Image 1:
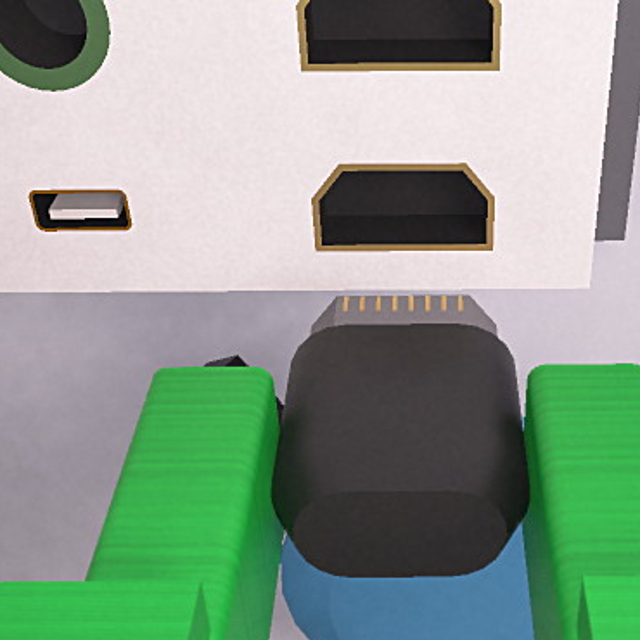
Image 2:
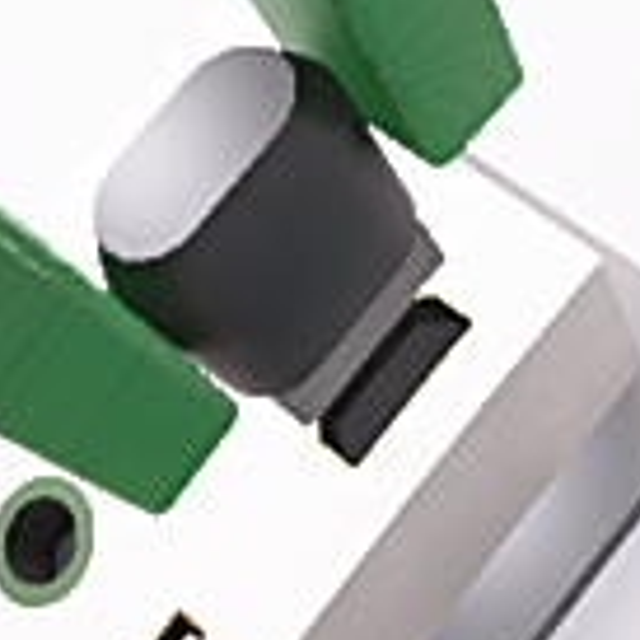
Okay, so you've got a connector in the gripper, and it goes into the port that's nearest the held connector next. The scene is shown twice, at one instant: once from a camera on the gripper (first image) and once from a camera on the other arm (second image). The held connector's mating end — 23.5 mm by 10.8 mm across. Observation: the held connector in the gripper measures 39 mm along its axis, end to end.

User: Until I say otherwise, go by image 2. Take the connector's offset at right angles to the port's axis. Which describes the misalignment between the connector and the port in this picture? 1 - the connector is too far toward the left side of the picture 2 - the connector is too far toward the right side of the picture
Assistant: 2
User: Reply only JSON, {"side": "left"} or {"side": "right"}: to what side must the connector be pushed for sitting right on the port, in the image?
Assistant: {"side": "left"}
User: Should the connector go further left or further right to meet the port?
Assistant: left
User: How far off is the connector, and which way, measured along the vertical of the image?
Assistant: 2.7 mm toward the bottom
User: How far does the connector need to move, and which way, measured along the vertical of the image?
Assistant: 2.7 mm toward the top
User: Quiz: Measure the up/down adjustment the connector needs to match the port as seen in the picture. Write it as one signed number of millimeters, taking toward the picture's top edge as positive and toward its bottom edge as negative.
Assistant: +2.7 mm
